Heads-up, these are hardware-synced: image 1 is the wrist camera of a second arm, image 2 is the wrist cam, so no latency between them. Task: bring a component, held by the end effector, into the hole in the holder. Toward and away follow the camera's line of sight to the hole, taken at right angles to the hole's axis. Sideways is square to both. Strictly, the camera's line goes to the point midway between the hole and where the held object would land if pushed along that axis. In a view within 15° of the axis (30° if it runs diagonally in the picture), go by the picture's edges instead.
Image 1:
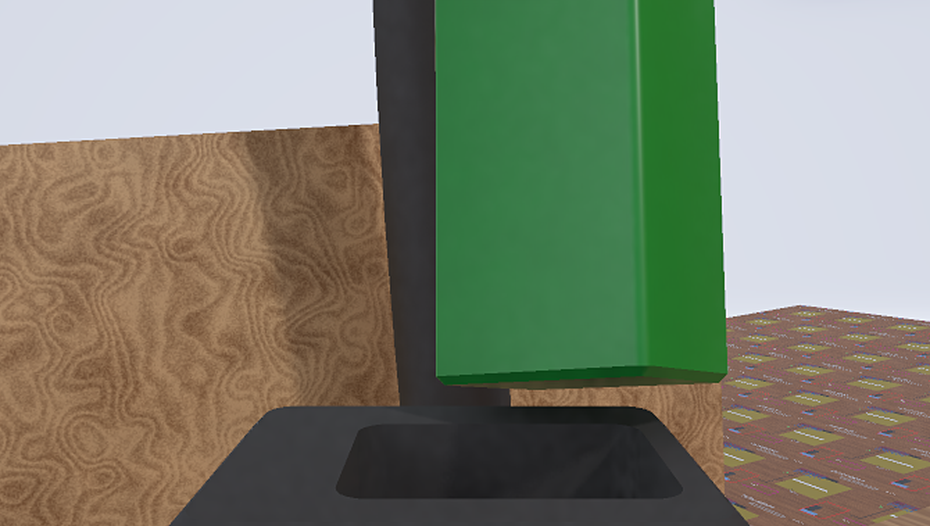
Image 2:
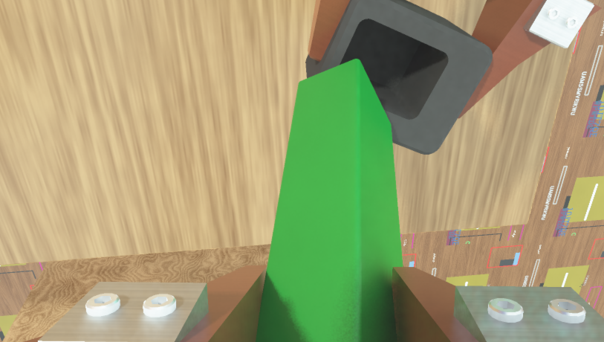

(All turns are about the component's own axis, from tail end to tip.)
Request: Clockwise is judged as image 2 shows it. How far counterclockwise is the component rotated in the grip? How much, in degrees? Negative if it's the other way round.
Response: 25
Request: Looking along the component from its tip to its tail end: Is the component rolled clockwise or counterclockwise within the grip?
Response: Clockwise
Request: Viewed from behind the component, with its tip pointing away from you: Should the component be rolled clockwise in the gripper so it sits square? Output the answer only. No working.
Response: Yes
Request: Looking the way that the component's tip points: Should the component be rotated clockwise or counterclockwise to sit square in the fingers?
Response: Clockwise
